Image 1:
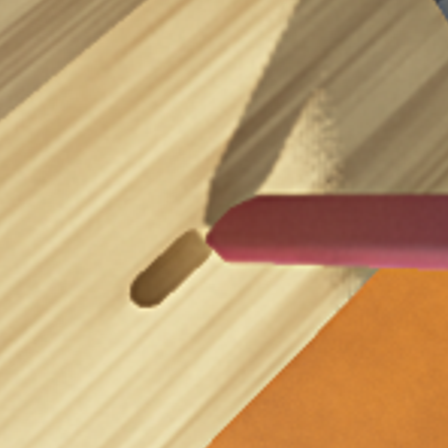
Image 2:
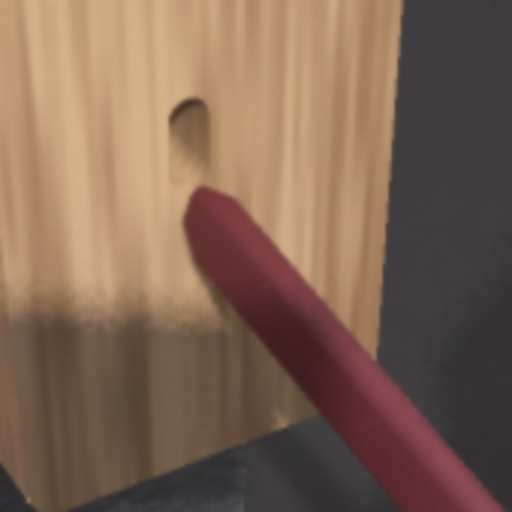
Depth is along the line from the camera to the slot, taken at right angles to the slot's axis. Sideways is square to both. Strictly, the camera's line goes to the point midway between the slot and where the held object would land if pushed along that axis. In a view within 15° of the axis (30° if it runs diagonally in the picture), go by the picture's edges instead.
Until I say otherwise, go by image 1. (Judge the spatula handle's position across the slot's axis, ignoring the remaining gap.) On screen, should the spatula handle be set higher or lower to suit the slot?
lower
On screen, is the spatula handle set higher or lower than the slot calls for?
higher
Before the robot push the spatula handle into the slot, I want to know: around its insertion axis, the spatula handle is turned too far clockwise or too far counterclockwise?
Too far clockwise
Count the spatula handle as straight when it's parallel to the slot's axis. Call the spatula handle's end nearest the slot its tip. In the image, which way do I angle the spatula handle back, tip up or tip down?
Tip up
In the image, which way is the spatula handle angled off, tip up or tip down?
Tip down
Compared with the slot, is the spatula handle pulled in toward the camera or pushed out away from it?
Pushed out
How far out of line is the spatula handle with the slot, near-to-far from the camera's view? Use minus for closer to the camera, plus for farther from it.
+1.7 mm
